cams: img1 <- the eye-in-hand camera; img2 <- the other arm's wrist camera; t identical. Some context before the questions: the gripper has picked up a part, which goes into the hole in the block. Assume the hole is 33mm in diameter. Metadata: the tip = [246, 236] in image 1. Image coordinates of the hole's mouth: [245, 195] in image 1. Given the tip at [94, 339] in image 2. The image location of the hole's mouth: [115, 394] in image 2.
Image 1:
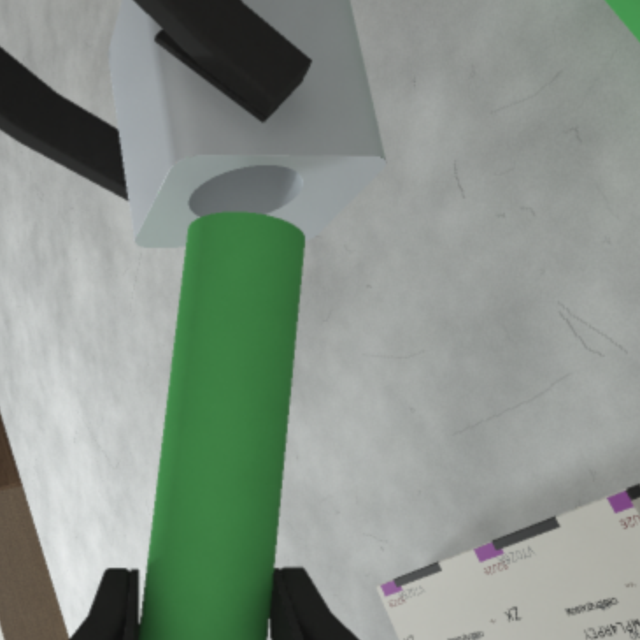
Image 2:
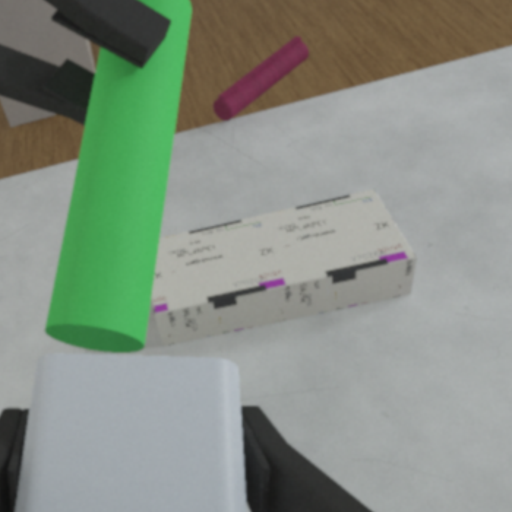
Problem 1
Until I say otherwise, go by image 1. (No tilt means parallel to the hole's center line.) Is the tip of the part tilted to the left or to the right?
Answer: The tip is tilted to the right.
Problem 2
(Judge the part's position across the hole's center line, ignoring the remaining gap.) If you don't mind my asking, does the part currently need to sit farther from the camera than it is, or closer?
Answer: farther
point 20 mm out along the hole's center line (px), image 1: [257, 260]
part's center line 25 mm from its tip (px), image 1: [236, 325]
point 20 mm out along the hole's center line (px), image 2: [119, 336]
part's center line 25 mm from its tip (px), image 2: [106, 265]
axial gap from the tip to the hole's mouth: 15.9 mm
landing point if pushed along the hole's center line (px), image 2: [90, 386]
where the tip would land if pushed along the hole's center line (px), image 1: [236, 182]
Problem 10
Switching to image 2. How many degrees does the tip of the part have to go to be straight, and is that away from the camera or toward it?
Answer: 15°, toward the camera
